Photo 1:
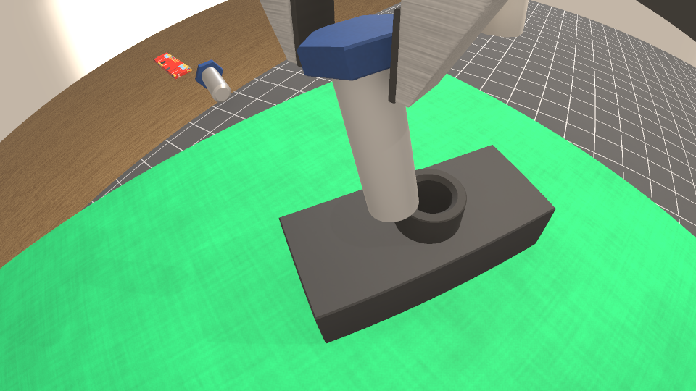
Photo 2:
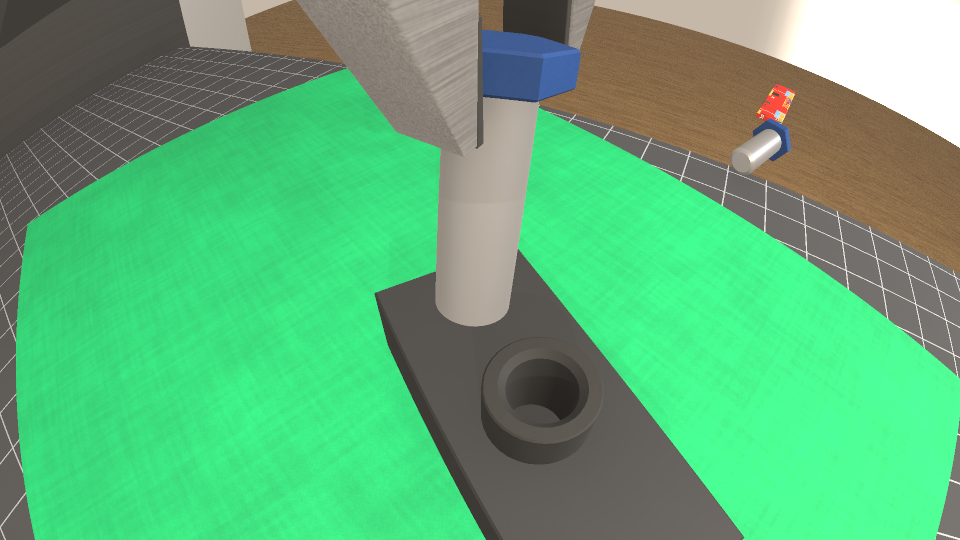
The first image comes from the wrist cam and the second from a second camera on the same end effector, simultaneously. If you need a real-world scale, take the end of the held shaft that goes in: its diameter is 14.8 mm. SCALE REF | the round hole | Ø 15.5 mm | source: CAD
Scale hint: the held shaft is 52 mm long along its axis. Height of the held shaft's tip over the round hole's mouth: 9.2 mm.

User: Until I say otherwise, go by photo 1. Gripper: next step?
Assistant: Swing the held shaft's upper end 10° to the right and 3° toward the viewer, pivoting on its bottom. Shift the held shaft 11.1 mm to the right and 16.1 mm away from the viewer. Then guide it straight in.
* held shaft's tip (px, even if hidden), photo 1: (394, 207)
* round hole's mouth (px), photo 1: (431, 193)
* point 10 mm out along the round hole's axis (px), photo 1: (434, 171)
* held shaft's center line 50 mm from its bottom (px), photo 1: (357, 38)
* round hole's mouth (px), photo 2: (543, 385)
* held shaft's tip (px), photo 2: (471, 307)
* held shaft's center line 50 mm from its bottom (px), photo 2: (495, 52)
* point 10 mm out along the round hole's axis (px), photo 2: (549, 359)
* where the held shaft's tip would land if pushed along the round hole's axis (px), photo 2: (472, 334)
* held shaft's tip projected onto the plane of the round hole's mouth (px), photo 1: (393, 226)
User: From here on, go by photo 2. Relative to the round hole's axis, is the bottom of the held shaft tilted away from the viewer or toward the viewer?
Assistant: toward
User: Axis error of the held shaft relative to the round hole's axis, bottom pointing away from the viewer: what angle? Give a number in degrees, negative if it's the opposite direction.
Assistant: -10
